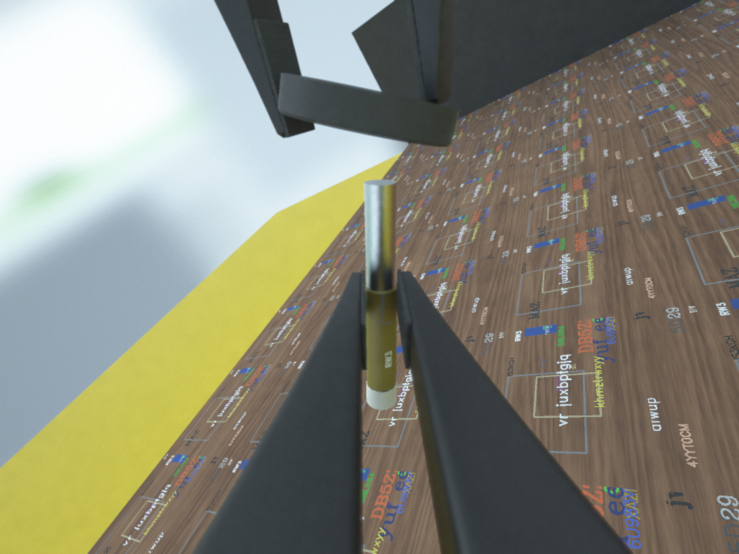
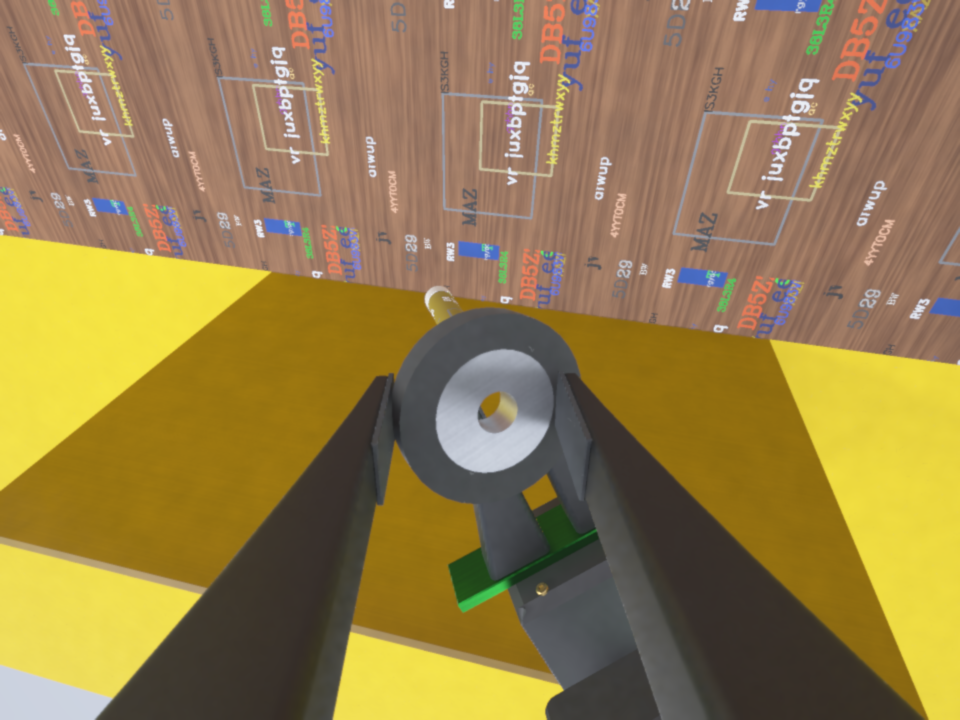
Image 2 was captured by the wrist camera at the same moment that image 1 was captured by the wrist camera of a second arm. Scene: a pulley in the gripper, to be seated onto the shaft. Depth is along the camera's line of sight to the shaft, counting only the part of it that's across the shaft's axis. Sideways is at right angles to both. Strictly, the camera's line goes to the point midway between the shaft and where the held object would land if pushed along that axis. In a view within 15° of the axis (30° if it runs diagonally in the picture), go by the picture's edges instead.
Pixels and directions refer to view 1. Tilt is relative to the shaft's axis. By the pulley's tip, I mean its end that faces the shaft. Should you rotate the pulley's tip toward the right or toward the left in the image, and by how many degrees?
Toward the right, 12°
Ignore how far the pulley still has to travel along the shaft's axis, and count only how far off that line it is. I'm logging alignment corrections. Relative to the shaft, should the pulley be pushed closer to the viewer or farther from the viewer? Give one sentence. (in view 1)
It should be pushed farther from the viewer.
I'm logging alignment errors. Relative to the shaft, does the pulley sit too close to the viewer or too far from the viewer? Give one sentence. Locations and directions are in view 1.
It sits too close to the viewer.
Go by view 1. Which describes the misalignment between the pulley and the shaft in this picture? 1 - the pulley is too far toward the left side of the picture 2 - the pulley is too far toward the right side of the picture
1
